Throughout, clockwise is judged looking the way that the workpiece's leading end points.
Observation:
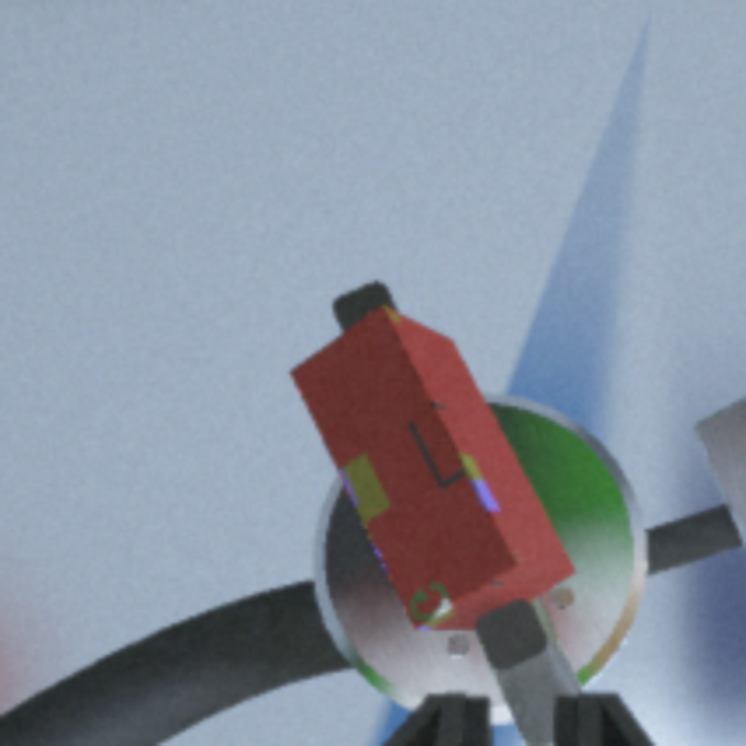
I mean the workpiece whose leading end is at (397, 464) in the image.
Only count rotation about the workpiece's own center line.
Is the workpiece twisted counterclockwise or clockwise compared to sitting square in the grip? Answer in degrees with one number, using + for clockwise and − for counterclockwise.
4
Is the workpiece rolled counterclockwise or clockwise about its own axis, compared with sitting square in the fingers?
Clockwise
